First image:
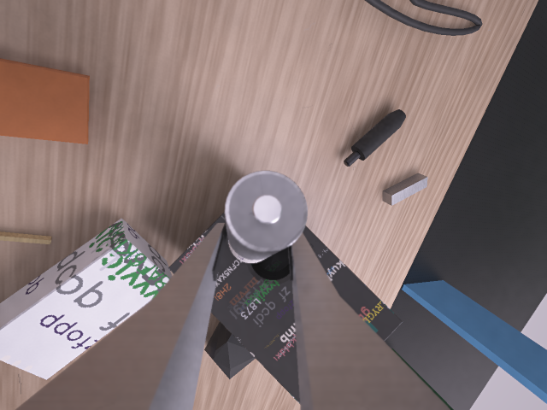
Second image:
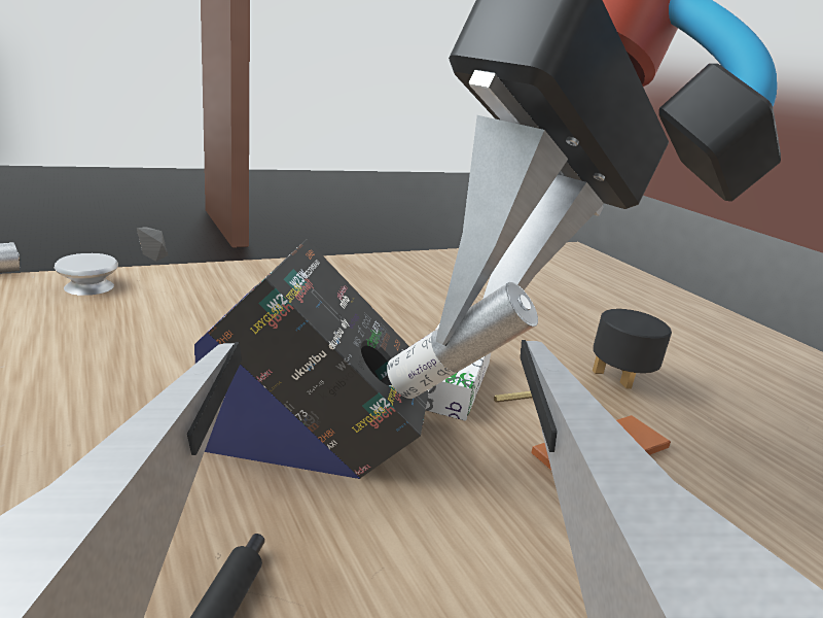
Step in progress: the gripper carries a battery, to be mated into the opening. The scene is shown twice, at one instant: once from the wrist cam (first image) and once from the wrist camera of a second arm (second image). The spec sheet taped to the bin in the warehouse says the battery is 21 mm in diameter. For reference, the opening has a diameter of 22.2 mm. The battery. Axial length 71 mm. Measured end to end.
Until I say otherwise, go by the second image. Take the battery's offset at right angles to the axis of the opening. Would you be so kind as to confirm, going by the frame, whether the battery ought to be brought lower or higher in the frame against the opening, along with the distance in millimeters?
Higher, 12 mm

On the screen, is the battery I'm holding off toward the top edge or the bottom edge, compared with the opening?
bottom

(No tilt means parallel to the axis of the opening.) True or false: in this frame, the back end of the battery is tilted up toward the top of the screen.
False

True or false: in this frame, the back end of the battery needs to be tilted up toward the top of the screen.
True

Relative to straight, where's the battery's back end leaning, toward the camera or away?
It's leaning toward the camera.

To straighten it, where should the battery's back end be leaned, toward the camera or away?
It should be leaned away from the camera.

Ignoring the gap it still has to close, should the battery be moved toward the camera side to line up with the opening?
Yes
